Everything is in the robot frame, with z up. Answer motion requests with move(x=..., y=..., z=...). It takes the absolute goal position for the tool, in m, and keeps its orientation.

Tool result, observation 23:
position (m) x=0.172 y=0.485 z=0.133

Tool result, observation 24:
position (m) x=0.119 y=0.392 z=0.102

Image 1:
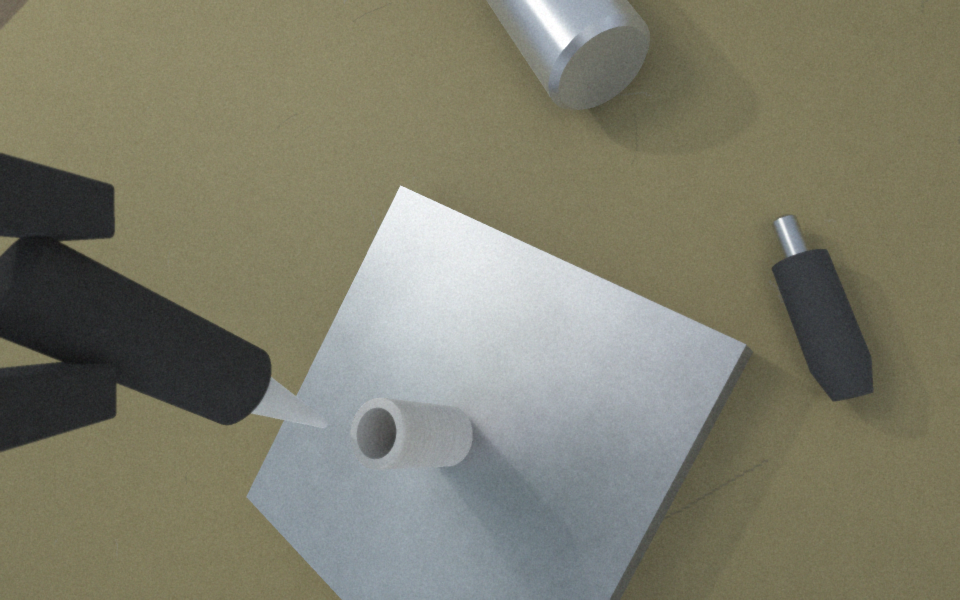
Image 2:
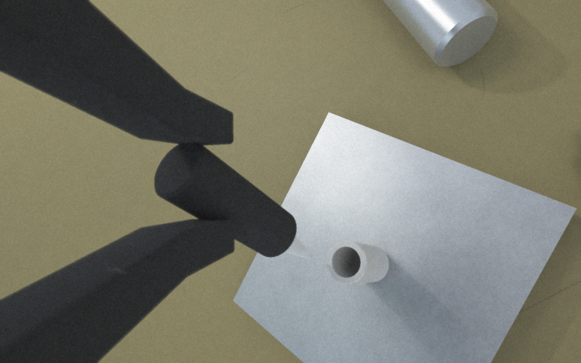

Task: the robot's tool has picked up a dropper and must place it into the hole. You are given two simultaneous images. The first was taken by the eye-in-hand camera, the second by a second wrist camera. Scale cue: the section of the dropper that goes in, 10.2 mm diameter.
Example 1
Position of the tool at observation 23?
x=0.172 y=0.485 z=0.133
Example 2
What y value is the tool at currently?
0.392
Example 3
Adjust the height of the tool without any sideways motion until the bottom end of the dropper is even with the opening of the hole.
move(x=0.119, y=0.392, z=0.100)
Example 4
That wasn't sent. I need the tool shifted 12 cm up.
move(x=0.119, y=0.392, z=0.222)
